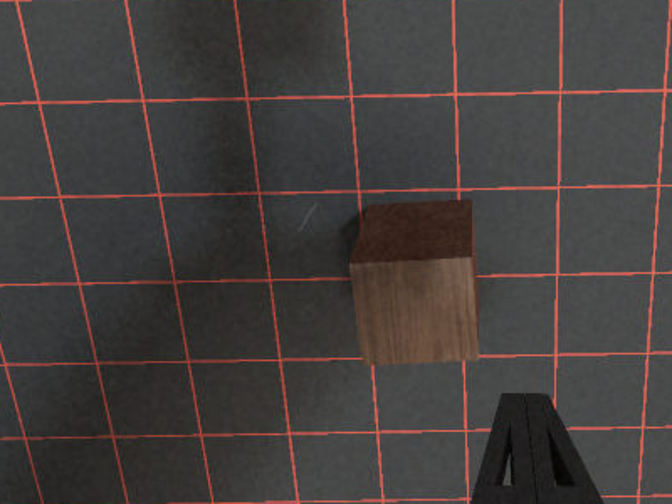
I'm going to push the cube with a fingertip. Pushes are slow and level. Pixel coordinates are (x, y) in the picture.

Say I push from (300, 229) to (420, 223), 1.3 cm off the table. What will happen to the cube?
It slides, and turns clockwise by about 45° (seen from above).
